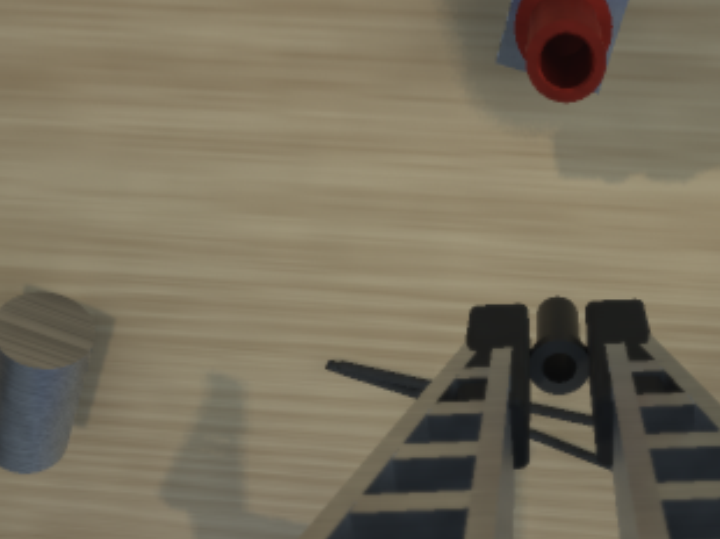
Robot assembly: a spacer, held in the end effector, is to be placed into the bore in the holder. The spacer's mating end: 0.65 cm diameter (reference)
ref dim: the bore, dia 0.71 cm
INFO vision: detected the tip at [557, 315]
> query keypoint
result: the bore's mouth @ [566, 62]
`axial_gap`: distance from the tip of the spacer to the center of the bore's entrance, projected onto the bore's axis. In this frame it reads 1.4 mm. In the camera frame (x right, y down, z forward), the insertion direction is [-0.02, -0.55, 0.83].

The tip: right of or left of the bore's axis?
left
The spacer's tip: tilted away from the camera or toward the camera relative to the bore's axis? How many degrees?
away, 4°
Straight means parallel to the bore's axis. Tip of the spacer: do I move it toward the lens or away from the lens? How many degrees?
Toward the lens, 4°
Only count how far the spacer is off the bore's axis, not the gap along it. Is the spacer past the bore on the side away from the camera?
Yes
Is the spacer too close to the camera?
No.
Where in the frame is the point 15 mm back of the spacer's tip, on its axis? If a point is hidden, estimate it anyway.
[559, 363]
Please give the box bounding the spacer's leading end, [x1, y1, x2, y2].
[536, 296, 577, 333]
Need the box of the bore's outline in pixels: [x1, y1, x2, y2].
[539, 34, 592, 89]
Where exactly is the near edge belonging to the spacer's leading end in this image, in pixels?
[556, 296]
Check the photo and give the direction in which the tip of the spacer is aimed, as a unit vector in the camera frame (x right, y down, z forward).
[-0.02, -0.49, 0.87]
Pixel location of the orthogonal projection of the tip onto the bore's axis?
[566, 65]
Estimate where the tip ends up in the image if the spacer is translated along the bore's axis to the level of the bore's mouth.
[557, 311]
